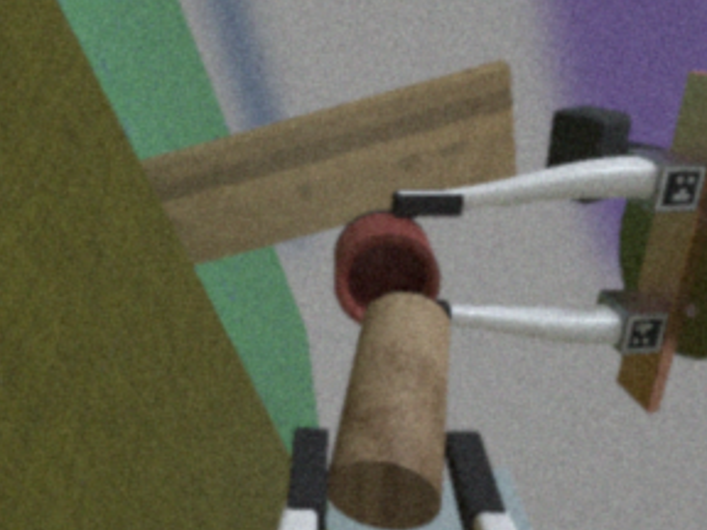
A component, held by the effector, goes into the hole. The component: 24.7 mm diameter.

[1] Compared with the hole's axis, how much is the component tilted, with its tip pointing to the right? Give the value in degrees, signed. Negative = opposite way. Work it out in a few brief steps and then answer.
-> Tip at x=405, y=327
50 mm back along its center line: x=384, y=485
If it were straight, that would be at x=432, y=449
The difference has a component of 55.4 px to the left
At about 4.81 px/mm, that's 55.4 / 4.81 = 11.5 mm
Its tail end leans asin(11.5 / 50) = 13° that way, so its tip points to the right
So: 13

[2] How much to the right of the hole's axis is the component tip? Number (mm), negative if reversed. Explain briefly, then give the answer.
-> Tip at x=405, y=327, hole at x=387, y=283
Gap along the axis ≈ 26.7 mm
Pushed straight in, it lands at x=396, y=285
Its miss has a component of 8.9 px to the right
Scale that way ≈ 3.13 px/mm
Offset = 8.9 / 3.13 = 2.8 mm
So: 2.8

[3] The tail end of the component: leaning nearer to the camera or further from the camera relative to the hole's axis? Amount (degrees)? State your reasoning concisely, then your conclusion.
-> Tip at x=405, y=327
50 mm back along its center line: x=384, y=485
If it were straight, that would be at x=432, y=449
The difference has a component of 35.0 px further from the camera
At about 3.81 px/mm, that's 35.0 / 3.81 = 9.2 mm
Its tail end leans asin(9.2 / 50) = 11° that way, so its tip points nearer to the camera
So: 11° further

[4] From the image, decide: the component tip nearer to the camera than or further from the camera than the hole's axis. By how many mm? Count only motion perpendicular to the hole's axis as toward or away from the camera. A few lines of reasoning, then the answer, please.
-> Tip at x=405, y=327, hole at x=387, y=283
Gap along the axis ≈ 26.7 mm
Pushed straight in, it lands at x=396, y=285
Its miss has a component of 3.9 px further from the camera
Scale that way ≈ 2.81 px/mm
Offset = 3.9 / 2.81 = 1.4 mm
So: 1.4 mm further

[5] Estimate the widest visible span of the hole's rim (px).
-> 80

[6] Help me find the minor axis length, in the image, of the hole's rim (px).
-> 72

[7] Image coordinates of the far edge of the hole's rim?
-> x=394, y=318

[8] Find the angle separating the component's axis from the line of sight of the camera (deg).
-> 43

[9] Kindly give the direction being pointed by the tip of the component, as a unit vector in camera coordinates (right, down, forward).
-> [0.18, -0.57, 0.80]

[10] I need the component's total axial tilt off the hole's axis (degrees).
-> 17
